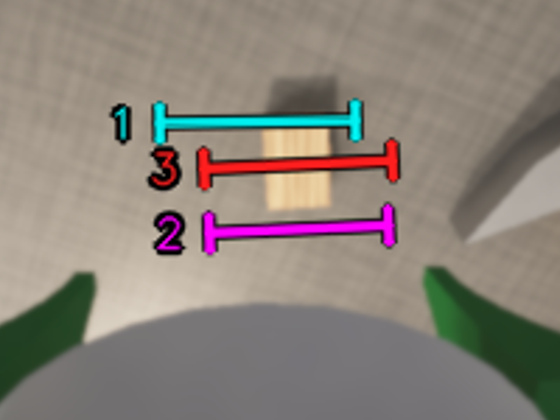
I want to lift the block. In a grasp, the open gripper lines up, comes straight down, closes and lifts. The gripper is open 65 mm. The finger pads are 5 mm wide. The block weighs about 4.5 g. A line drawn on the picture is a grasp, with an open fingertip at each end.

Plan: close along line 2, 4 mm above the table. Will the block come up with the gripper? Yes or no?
No
